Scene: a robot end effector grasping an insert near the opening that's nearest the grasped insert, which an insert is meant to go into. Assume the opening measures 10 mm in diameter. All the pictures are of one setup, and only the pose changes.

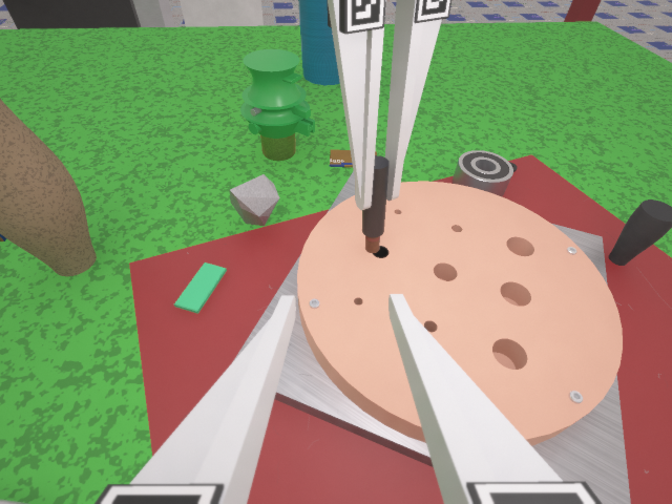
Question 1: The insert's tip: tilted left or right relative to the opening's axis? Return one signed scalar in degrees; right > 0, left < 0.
+4
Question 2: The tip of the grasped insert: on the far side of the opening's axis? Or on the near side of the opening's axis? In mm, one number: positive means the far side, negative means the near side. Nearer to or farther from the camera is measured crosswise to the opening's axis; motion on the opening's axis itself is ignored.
+0.4
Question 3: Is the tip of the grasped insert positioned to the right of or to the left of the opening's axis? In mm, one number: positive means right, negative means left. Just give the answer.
-5.2
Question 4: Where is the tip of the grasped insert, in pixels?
(372, 248)
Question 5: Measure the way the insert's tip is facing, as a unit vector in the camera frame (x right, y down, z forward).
[0.03, 0.72, 0.69]

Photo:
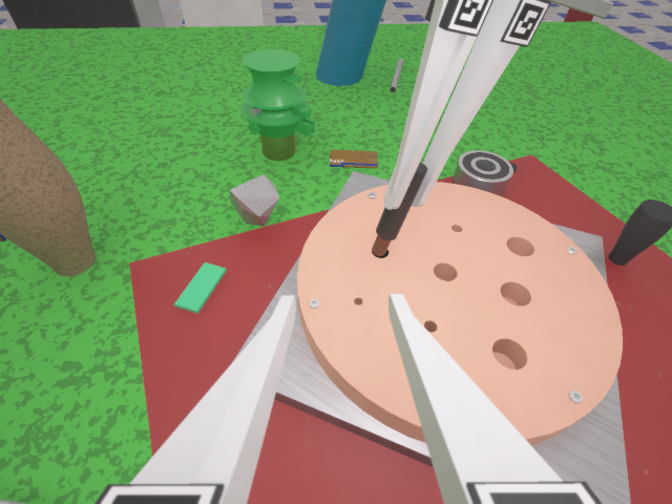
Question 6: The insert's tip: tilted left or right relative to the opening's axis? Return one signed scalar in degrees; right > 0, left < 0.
-11
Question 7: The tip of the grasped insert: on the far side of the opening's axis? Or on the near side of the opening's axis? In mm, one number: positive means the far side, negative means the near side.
-1.1
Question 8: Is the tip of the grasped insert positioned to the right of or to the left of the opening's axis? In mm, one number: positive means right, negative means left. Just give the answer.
-1.2
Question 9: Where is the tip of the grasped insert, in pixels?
(378, 251)
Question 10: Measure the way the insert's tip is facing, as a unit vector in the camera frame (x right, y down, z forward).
[-0.25, 0.73, 0.64]

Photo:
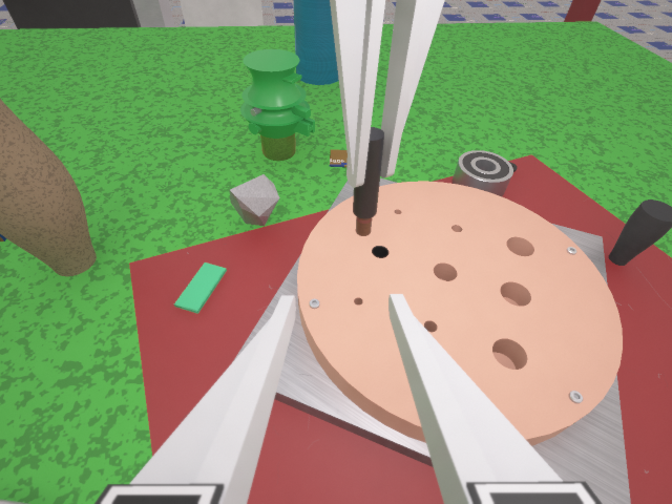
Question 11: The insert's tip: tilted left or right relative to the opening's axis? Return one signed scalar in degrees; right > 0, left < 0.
+2
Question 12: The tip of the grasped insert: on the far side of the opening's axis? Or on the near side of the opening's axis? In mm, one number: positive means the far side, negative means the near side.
-5.5
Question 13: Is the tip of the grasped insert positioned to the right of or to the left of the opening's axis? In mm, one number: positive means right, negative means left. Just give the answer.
-11.7
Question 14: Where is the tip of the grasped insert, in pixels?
(363, 231)
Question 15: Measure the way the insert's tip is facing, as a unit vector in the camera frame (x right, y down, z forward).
[0.00, 0.71, 0.71]

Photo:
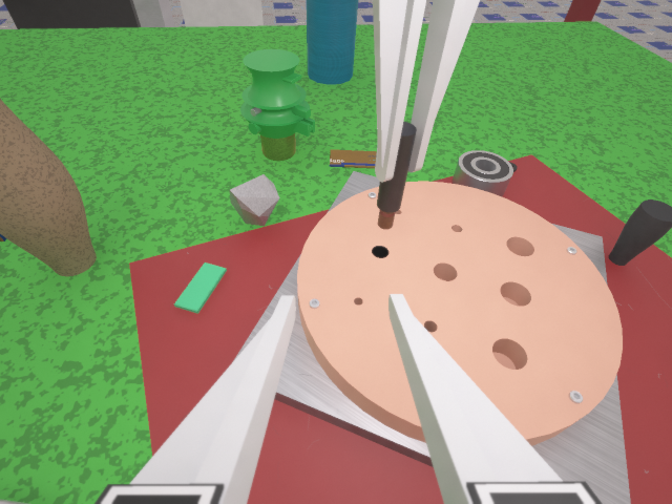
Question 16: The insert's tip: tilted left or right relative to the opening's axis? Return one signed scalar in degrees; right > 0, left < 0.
0
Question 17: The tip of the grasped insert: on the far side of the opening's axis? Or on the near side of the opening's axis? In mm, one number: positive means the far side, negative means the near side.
0.0
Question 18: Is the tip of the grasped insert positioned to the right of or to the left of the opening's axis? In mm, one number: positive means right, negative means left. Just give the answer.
0.0
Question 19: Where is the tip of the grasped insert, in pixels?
(385, 224)
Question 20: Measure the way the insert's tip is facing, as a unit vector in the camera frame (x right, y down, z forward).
[-0.04, 0.68, 0.74]

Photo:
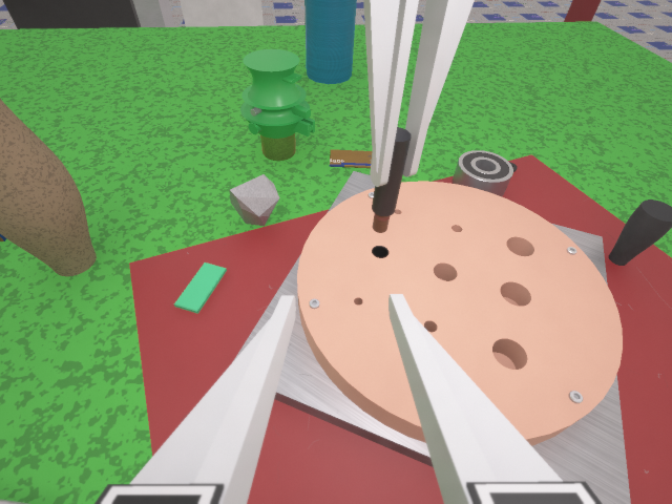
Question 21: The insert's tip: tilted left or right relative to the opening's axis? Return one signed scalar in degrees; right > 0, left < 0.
-1
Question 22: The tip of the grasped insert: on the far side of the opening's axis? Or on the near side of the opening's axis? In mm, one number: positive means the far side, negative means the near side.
+0.3
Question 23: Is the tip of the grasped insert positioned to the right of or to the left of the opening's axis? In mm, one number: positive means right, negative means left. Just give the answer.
-2.7
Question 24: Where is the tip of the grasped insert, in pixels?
(379, 227)
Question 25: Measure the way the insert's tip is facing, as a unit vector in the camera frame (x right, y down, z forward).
[-0.05, 0.68, 0.73]

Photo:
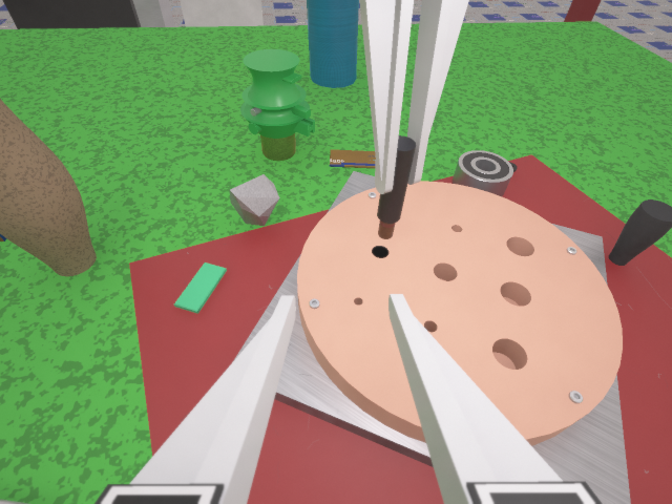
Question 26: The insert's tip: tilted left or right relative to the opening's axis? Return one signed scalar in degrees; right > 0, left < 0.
0
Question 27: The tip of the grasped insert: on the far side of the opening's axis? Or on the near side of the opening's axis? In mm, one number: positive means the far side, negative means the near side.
-0.9
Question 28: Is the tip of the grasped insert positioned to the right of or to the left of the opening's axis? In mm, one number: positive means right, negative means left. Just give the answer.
+1.1
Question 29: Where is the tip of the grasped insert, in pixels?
(385, 234)
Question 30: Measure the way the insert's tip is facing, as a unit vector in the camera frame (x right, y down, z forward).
[-0.03, 0.67, 0.74]

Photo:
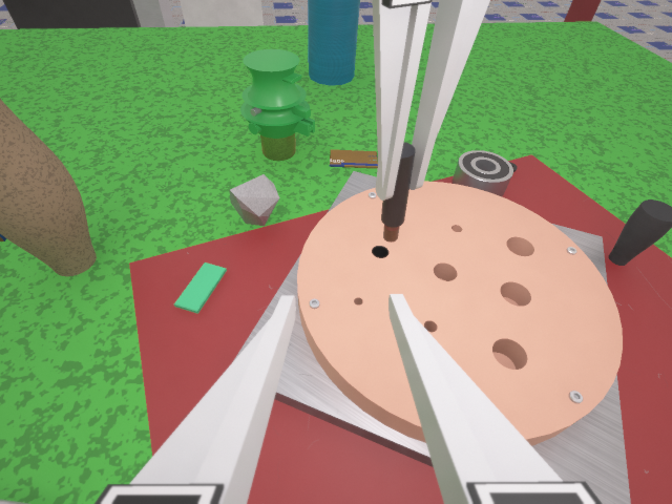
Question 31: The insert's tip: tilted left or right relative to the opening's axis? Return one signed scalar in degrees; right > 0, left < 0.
+3
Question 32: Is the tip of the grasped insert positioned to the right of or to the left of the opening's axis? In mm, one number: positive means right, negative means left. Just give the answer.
+4.4
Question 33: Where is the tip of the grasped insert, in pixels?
(390, 237)
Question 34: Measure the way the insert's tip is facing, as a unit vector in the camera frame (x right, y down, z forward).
[0.02, 0.65, 0.76]

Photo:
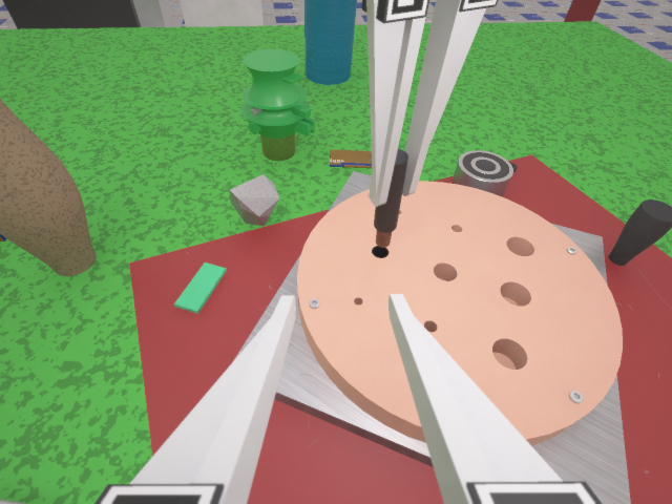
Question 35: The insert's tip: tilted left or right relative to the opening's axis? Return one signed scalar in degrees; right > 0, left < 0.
+2
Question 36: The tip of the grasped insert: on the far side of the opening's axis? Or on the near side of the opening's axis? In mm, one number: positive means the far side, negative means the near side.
-2.1
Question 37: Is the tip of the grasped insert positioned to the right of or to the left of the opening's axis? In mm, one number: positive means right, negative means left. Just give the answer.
+0.5
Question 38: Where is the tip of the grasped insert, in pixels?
(382, 242)
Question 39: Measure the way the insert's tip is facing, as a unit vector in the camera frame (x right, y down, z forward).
[0.00, 0.66, 0.75]
